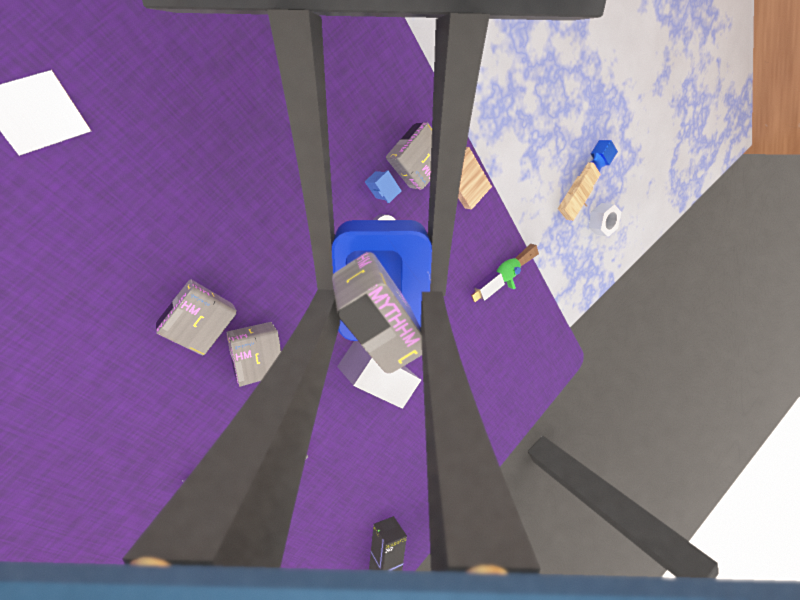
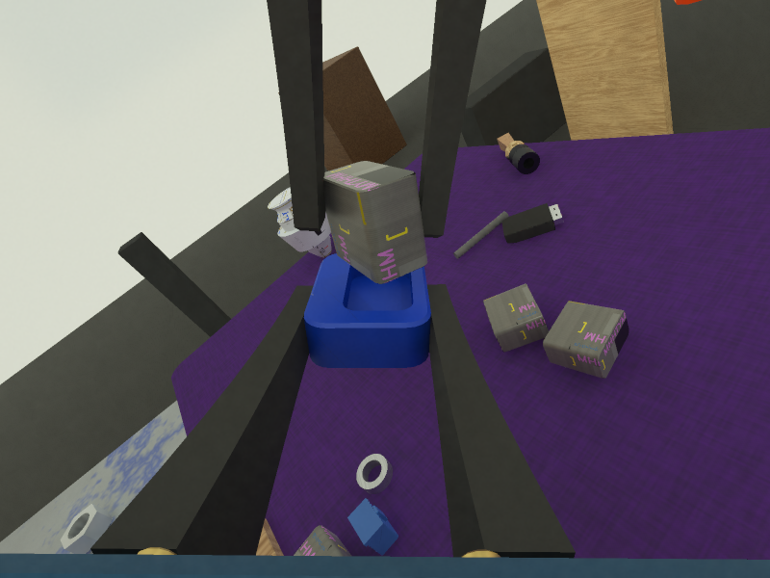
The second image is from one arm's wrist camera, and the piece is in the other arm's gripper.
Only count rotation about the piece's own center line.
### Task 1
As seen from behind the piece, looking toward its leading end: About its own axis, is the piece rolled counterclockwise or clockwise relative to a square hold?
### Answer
Counterclockwise
